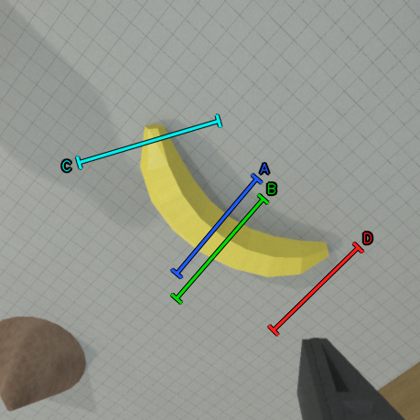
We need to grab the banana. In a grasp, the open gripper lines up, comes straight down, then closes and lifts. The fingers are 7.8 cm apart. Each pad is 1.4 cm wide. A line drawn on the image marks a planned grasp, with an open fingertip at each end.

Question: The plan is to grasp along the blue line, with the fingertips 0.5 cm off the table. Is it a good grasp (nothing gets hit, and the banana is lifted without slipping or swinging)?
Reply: Yes.
